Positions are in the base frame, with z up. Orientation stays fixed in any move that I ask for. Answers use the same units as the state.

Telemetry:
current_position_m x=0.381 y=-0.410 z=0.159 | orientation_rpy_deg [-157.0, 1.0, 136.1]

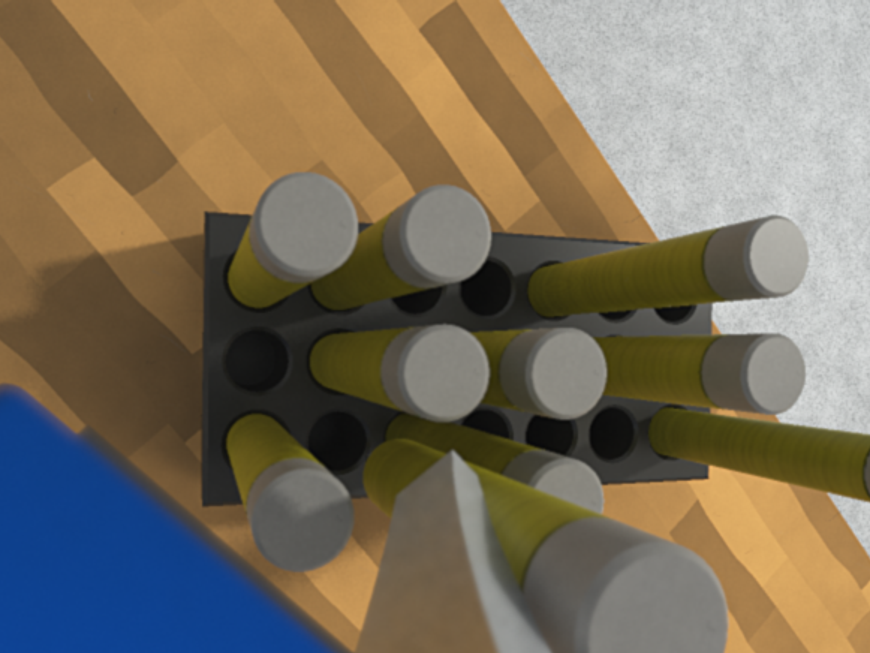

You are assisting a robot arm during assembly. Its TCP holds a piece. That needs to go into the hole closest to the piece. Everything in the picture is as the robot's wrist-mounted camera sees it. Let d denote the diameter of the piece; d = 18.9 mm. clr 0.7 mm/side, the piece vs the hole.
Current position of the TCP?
x=0.381 y=-0.410 z=0.159
